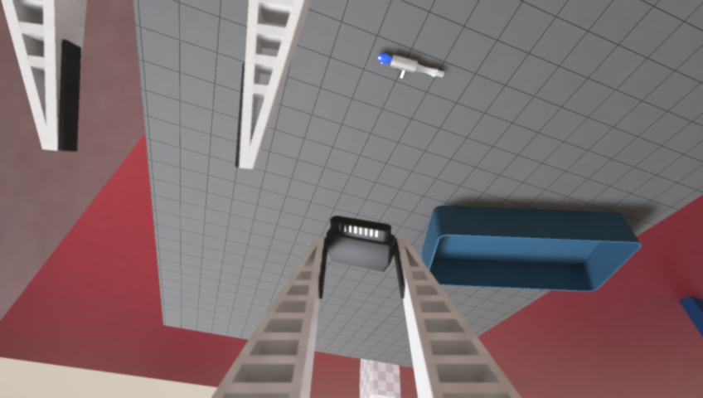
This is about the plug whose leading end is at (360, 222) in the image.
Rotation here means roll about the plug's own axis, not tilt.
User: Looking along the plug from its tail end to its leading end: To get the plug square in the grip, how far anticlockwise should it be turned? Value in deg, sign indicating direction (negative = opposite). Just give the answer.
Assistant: -18
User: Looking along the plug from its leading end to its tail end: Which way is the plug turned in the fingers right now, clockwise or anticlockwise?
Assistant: Clockwise
